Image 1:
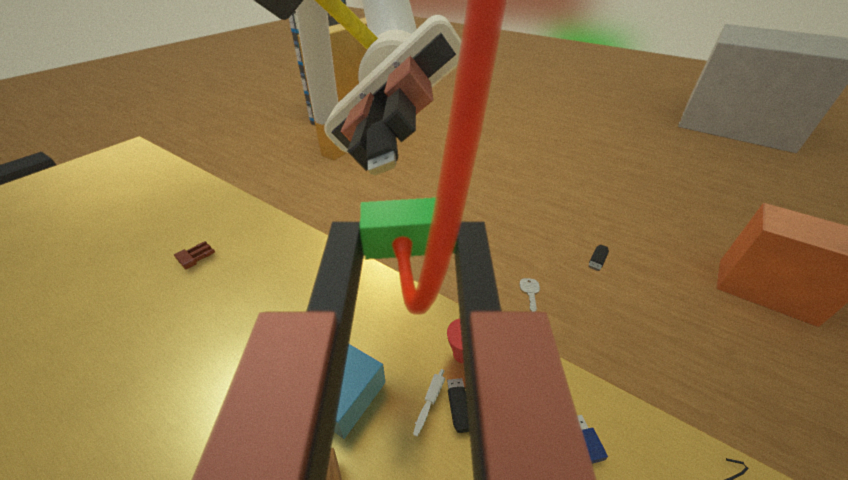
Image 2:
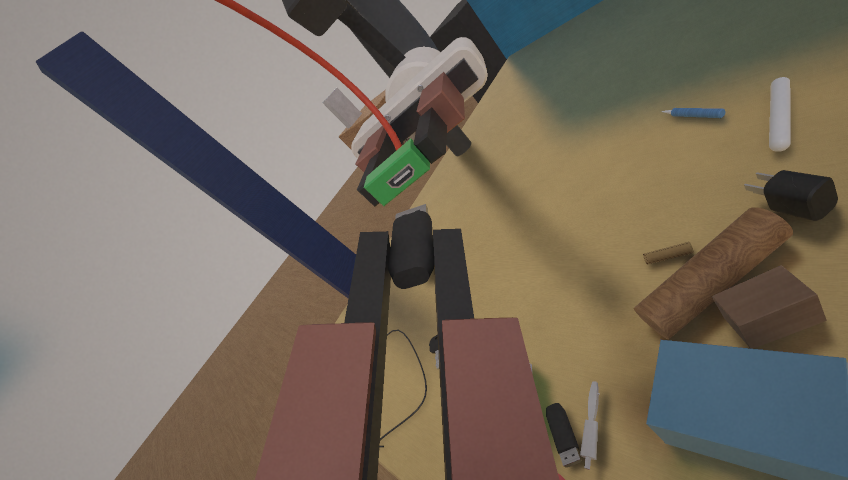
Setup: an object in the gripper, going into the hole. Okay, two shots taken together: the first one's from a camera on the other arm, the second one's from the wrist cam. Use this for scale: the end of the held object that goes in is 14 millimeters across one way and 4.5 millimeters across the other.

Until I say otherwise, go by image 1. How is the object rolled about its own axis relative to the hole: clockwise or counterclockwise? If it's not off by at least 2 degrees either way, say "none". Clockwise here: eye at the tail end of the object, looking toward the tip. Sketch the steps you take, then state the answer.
Across its tip, its midline runs from (369, 173) to (396, 163)
Matched to the hole, that would run from (368, 169) to (397, 167)
So it's rolled about 20° clockwise
Final answer: Clockwise
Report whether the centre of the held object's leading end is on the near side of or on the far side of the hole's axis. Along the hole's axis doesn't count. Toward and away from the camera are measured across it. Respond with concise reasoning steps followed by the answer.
Image 1: tip at (382, 168), hole at (399, 216)
Image 2: tip at (412, 212), hole at (401, 177)
Let g be the gap along the axis, d the offset away from image 1's camera, and s the offset to the right in image 1
s ≈ -5.8 mm
In image 1 it looks 24.1 mm out along the axis: 0.63 g - 0.78 d - 0.02 s = 24.1
In image 2 it looks 14.7 mm out along the axis: 0.4 g + 0.62 d + 0.68 s = 14.7
Solving: g = 41.9 mm, d = 3.1 mm
Final answer: Far side
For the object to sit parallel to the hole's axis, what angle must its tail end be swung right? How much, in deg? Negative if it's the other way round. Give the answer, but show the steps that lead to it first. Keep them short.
Tip at (382, 168)
30 mm back along its center line: (381, 139)
If it were straight, that would be at (381, 139)
The difference has a component of 0.0 px left
At about 1.84 px/mm, that's 0.0 / 1.84 = 0.0 mm
Its tail end leans asin(0.0 / 30) = 0° that way
Final answer: 0
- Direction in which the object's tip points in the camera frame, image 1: [0.11, 0.67, -0.74]
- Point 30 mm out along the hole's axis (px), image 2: (399, 203)
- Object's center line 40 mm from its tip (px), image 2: (411, 268)
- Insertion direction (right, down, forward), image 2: [-0.01, -0.54, 0.84]
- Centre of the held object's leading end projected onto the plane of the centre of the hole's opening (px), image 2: (413, 174)
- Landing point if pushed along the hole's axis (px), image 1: (385, 223)
